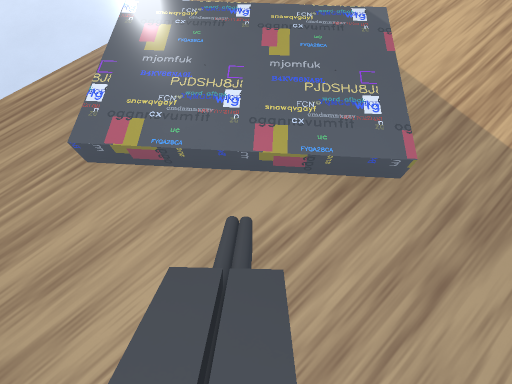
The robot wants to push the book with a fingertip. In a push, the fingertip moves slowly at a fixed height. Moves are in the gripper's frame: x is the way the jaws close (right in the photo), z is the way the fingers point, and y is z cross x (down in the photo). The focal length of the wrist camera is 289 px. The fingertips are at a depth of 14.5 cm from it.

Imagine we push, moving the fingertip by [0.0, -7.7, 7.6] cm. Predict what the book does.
It slides along with almost no turn.

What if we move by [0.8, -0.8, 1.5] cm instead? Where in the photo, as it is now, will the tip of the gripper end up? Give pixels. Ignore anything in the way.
[257, 209]

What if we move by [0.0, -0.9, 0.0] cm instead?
[239, 219]

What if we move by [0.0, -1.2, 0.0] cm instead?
[239, 213]
